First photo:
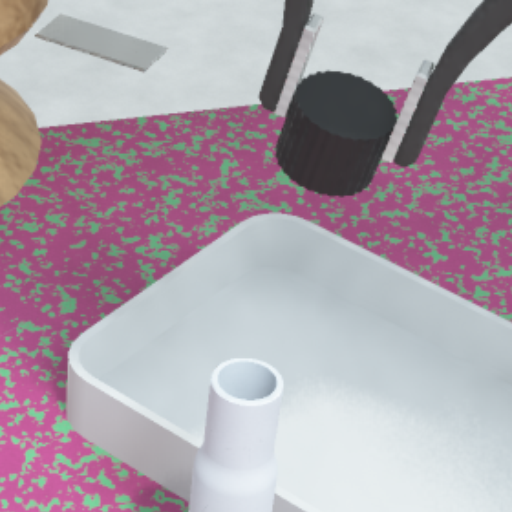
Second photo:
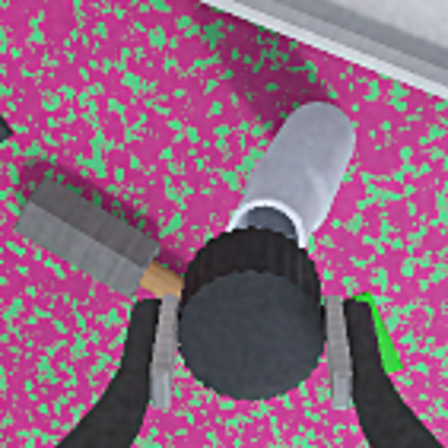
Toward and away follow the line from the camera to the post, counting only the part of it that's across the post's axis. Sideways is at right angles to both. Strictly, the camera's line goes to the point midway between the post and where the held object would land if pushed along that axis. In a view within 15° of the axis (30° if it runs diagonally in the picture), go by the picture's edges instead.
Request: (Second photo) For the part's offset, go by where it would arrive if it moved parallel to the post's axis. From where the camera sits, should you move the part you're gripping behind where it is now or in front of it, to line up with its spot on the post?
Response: Behind
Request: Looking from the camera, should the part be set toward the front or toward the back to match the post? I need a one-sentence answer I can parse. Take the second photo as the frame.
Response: It should be set toward the back.
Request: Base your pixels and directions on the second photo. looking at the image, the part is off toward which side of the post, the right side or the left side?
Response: the right side
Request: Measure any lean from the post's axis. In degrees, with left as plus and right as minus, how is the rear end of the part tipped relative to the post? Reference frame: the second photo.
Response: -11.5°
